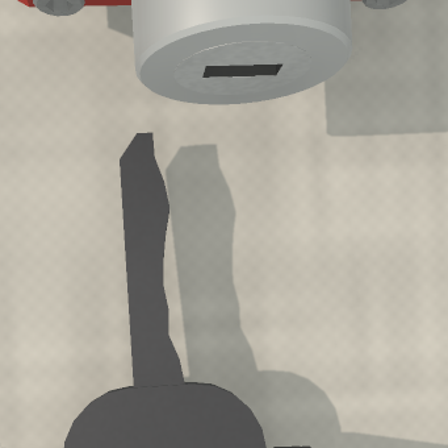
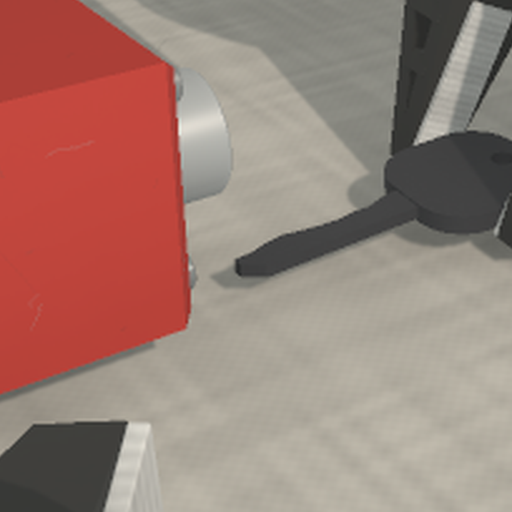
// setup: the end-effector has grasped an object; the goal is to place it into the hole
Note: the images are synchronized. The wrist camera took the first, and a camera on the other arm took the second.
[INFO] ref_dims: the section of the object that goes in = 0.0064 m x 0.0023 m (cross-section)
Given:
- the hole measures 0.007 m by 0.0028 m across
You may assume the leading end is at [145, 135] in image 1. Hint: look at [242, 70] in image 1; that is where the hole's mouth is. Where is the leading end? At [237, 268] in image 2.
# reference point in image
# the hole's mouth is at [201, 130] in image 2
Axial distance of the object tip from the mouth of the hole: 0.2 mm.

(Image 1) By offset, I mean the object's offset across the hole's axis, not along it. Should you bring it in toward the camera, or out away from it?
In toward the camera
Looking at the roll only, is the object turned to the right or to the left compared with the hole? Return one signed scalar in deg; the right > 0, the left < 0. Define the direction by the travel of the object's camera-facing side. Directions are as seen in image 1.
-3
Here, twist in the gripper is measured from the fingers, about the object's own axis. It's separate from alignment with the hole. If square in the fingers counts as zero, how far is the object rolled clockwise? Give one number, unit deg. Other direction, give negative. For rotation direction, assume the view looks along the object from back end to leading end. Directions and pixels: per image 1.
0
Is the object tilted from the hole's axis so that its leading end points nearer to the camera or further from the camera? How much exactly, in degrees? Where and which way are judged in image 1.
further, 3°
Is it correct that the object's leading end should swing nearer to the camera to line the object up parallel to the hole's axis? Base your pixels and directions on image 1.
yes
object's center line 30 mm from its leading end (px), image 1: [160, 382]
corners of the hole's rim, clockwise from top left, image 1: [205, 65], [283, 63], [276, 75], [202, 77]
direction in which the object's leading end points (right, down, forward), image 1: [-0.06, -1.00, 0.02]
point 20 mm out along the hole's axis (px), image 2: [318, 98]
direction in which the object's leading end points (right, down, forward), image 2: [-0.80, 0.27, -0.54]
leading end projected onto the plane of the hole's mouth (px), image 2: [236, 268]
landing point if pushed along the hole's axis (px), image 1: [144, 134]
